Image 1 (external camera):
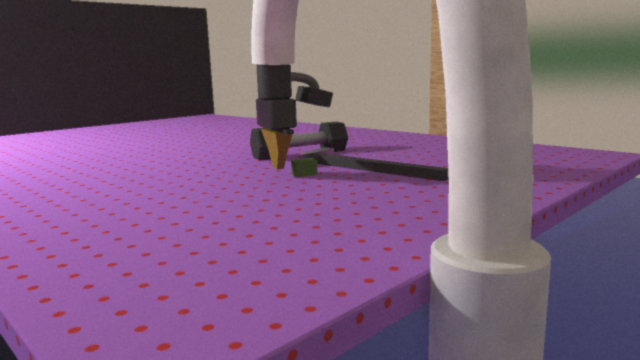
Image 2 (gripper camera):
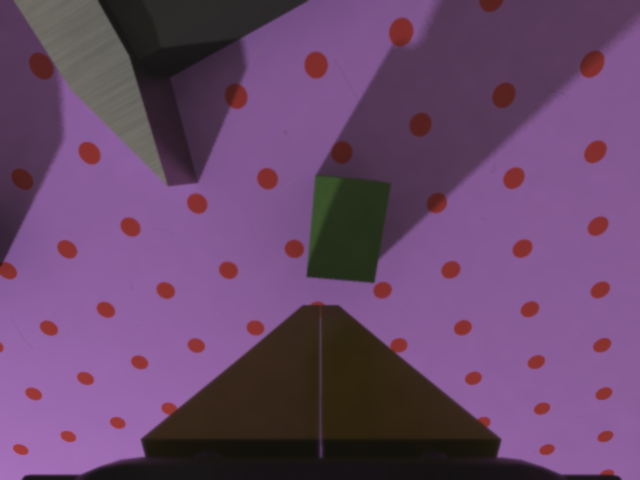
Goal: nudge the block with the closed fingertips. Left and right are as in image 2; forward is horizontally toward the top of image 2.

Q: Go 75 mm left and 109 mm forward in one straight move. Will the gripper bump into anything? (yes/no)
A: yes
